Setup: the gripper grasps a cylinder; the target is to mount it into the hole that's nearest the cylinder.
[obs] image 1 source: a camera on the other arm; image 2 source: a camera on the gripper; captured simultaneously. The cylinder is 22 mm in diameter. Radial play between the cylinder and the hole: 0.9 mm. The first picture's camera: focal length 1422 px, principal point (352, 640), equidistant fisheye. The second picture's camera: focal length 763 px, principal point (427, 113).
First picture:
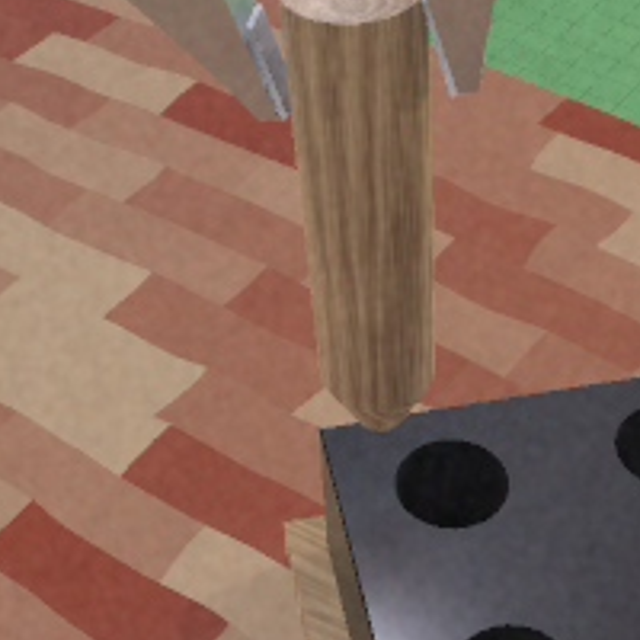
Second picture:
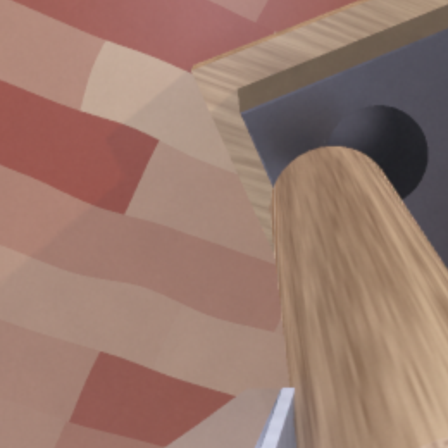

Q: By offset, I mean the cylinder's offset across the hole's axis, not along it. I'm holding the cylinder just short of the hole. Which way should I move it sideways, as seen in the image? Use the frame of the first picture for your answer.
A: Right.
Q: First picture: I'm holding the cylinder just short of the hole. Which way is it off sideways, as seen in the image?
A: Left.
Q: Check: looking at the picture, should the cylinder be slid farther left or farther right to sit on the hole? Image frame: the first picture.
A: Farther right
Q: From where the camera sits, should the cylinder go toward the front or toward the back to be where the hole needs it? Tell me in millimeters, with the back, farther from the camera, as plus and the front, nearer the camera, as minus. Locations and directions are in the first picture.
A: -1.4 mm
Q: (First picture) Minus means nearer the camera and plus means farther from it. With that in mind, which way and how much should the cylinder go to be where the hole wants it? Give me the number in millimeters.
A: -1.4 mm
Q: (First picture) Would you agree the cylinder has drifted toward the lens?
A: No
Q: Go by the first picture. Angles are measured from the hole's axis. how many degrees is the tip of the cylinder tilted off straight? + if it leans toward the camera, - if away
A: -2.0°
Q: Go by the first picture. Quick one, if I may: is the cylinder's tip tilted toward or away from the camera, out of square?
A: Away
